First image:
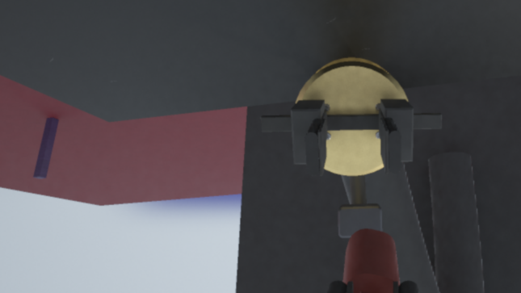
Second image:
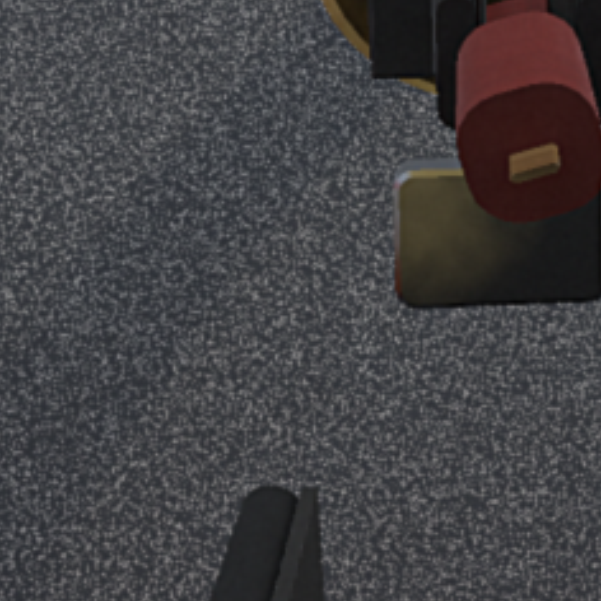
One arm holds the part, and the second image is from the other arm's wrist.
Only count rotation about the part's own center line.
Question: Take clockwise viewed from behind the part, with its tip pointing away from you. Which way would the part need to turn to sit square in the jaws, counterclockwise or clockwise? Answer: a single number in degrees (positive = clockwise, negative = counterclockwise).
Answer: -16
